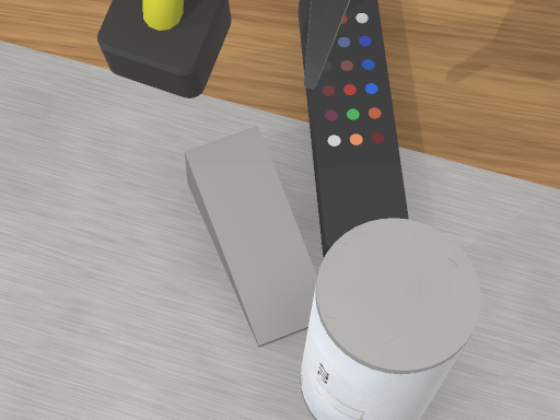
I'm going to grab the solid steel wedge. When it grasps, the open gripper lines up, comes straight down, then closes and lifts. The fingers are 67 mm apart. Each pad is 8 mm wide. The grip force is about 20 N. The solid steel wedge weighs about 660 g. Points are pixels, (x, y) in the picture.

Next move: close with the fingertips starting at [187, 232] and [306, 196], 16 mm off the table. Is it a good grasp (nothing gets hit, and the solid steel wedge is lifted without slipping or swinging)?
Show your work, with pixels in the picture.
Way in: clear.
The fingers overlap it by 10 mm from their tips.
Width at the pads: 41 mm
Once gripped, the pads press on it head-on.
Weight: about 660 g
Center of mass: [247, 216], 1 mm horizontally from the middle of where it's gripped
The pads can hold that.
Answer: Yes.
